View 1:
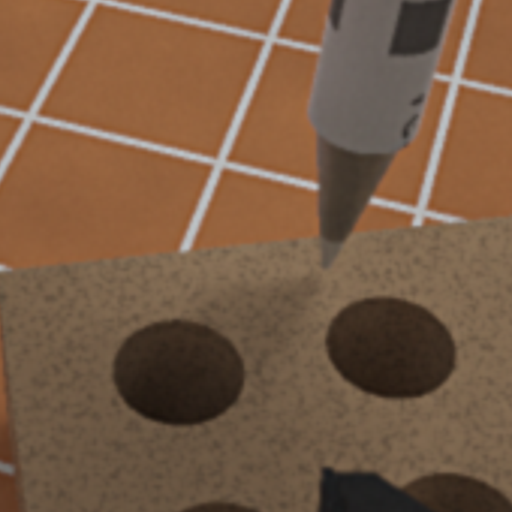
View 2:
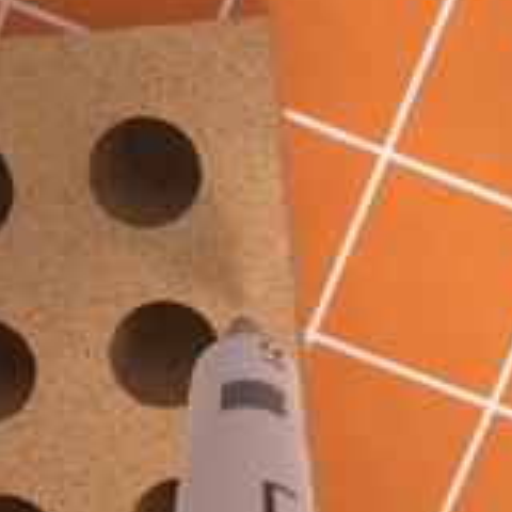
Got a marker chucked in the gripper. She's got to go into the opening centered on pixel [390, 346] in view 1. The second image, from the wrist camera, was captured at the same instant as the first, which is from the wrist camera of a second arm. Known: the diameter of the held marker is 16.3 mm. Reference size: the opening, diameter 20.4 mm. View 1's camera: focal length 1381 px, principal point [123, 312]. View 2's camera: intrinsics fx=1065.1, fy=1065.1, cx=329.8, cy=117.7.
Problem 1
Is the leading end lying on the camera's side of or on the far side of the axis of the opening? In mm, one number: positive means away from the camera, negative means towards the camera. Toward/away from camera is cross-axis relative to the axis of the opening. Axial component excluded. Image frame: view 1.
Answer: 11.0
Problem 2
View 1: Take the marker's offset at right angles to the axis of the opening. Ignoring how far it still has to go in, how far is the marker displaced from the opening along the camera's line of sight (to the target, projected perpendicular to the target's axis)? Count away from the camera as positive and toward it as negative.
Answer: +11.0 mm
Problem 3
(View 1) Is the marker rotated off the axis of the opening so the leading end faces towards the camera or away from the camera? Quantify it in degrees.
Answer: towards, 5°
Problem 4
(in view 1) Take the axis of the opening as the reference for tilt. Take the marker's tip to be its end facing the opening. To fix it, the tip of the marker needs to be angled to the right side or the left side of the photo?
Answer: It needs to be angled to the right side.
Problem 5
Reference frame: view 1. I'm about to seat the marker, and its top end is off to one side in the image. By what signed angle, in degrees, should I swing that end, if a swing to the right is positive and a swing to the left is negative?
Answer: -2°
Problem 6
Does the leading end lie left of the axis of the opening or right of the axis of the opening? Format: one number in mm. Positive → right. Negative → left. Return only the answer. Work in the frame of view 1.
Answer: -12.8
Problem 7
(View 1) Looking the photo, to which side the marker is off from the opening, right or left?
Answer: Left
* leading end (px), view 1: [325, 266]
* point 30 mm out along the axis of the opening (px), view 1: [426, 215]
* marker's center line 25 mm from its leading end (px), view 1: [355, 147]
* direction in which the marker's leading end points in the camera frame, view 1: [-0.07, 0.69, 0.72]
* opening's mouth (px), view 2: [164, 354]
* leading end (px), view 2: [244, 314]
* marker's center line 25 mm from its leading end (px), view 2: [244, 370]
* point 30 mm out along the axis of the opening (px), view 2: [137, 418]
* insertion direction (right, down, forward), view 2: [-0.01, -0.11, 0.99]
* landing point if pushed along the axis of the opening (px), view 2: [245, 310]
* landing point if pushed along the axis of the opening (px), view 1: [323, 277]
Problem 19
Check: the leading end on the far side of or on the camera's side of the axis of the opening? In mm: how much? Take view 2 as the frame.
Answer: camera's side, 12.6 mm
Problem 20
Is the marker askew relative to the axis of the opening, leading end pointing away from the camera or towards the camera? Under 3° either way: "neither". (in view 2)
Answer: neither
